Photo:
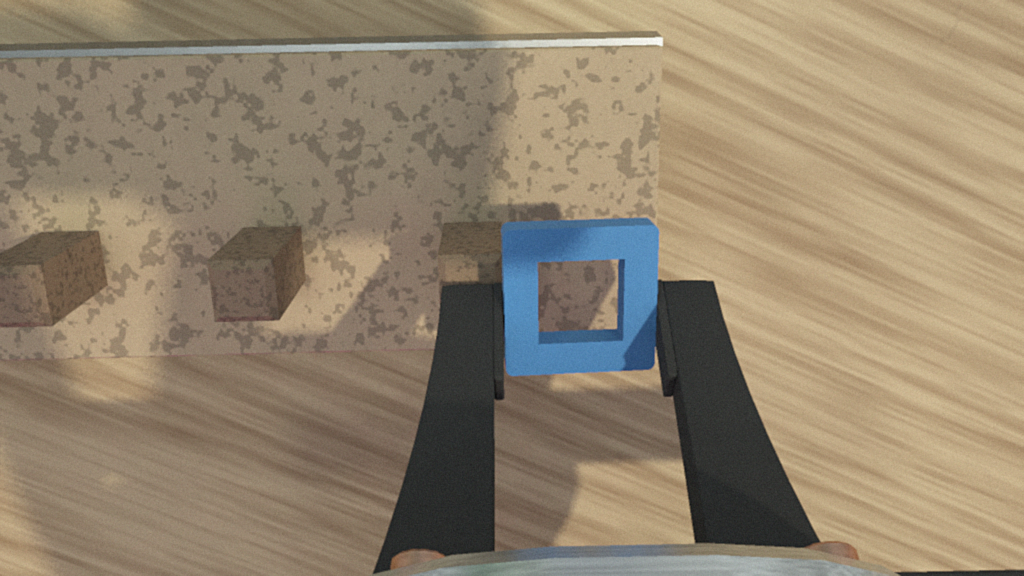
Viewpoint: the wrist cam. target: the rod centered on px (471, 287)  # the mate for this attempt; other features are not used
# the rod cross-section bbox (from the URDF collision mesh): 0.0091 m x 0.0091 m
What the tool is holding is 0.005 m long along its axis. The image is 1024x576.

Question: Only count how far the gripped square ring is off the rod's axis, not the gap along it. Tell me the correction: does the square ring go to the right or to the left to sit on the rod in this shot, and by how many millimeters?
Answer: To the left, 14 millimeters

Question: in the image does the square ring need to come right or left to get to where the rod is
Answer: left

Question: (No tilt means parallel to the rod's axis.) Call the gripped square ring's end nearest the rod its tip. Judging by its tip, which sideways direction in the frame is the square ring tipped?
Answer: Left

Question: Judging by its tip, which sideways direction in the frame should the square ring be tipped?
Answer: Right
